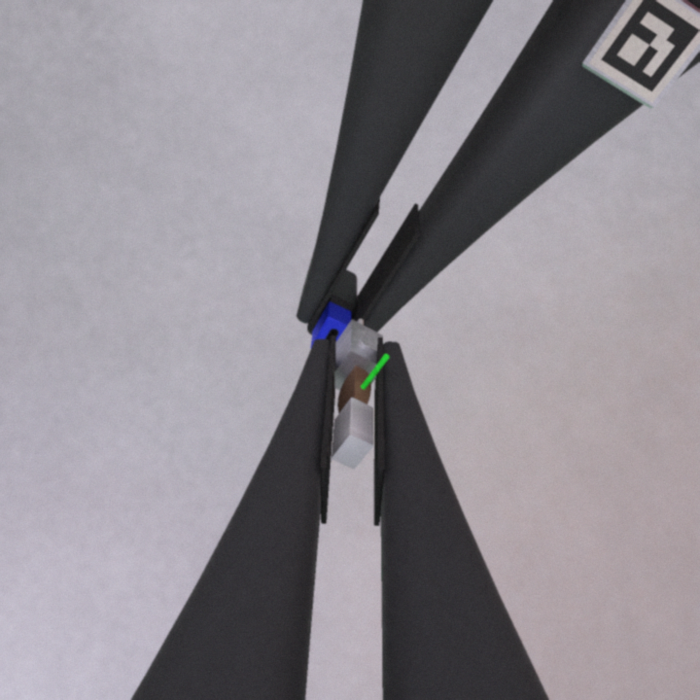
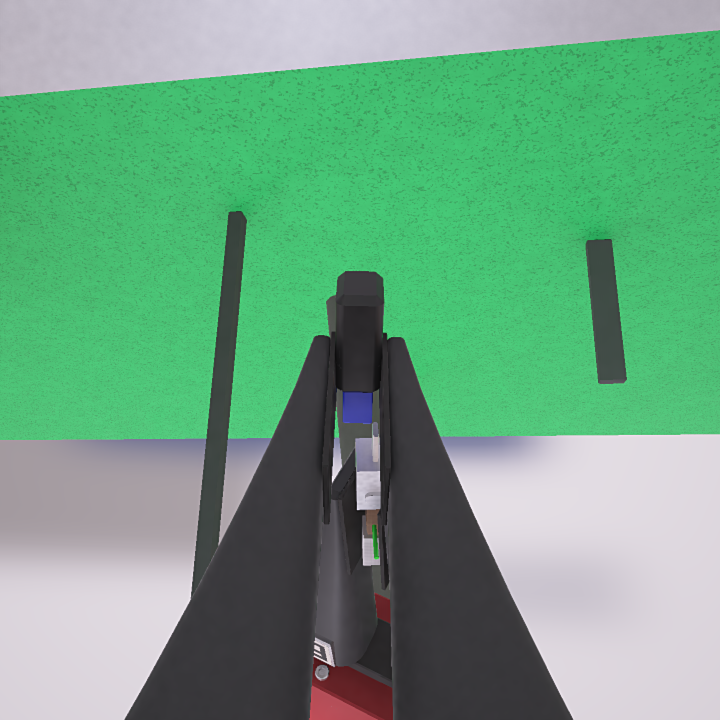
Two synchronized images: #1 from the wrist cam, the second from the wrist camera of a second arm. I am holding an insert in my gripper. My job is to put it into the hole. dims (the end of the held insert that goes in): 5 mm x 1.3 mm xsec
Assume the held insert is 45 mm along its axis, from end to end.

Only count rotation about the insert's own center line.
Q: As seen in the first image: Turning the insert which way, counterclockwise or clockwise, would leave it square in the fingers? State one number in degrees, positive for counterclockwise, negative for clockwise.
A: +29
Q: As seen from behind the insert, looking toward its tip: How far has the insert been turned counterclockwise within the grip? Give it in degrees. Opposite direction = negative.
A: -29
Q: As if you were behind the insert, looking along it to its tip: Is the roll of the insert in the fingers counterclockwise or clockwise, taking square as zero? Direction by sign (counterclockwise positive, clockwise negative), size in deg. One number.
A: -29
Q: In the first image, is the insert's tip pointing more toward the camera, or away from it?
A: Away
